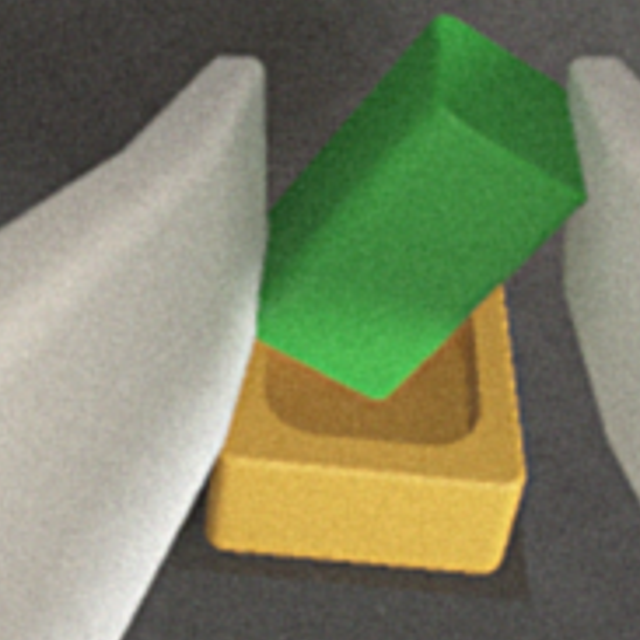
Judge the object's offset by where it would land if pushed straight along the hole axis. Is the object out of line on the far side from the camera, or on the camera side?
On the camera side, 7 mm.

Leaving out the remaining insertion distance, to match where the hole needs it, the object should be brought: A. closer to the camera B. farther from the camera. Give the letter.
B

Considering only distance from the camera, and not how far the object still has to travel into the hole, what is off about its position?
It is too close to the camera

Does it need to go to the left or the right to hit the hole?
right

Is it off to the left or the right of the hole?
left

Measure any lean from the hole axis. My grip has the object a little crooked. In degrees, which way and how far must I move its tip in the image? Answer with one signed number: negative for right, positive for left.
-27°
